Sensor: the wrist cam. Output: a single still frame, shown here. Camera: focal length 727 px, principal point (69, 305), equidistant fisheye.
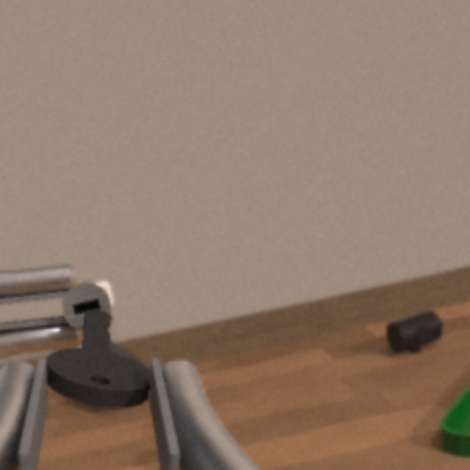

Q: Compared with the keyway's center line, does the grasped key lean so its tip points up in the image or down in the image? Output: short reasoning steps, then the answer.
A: Tip at (98, 314)
50 mm back along its center line: (98, 391)
If it were straight, that would be at (91, 336)
The difference has a component of 55.8 px down in the image
At about 5.24 px/mm, that's 55.8 / 5.24 = 10.6 mm
Its rear end leans asin(10.6 / 50) = 12° that way, so its tip points up in the image
Answer: Up
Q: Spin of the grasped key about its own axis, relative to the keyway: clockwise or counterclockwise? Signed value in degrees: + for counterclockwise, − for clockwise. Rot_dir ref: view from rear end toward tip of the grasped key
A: -24
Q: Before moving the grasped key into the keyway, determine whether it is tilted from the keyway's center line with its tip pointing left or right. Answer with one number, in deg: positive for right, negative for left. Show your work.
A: Tip at (98, 314)
50 mm back along its center line: (98, 391)
If it were straight, that would be at (91, 336)
The difference has a component of 7.2 px right
At about 5.3 px/mm, that's 7.2 / 5.3 = 1.4 mm
Its rear end leans asin(1.4 / 50) = 2° that way, so its tip points left
Answer: -2
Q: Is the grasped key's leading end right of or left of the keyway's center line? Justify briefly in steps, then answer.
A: Tip at (98, 314), keyway at (86, 306)
Gap along the axis ≈ 9.4 mm
Pushed straight in, it lands at (99, 312)
Its miss has a component of 12.3 px right
Scale that way ≈ 3.72 px/mm
Offset = 12.3 / 3.72 = 3.3 mm
Answer: Right
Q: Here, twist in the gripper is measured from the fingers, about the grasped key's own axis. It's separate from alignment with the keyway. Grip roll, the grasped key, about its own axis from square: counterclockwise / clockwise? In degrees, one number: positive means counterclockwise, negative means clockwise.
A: -11
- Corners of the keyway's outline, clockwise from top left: (72, 304), (98, 298), (101, 308), (74, 315)
